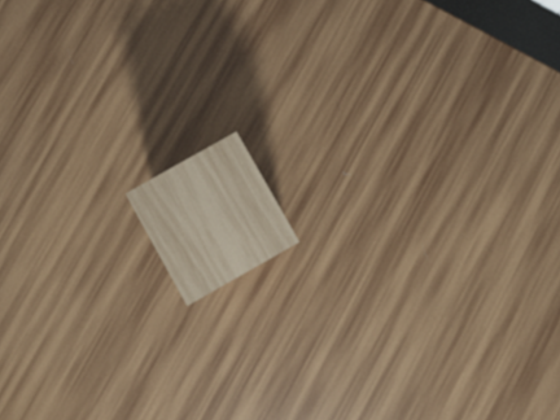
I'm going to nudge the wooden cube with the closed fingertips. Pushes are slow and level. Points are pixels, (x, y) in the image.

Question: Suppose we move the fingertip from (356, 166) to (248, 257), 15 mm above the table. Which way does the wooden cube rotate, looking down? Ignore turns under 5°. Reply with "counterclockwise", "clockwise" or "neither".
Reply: clockwise
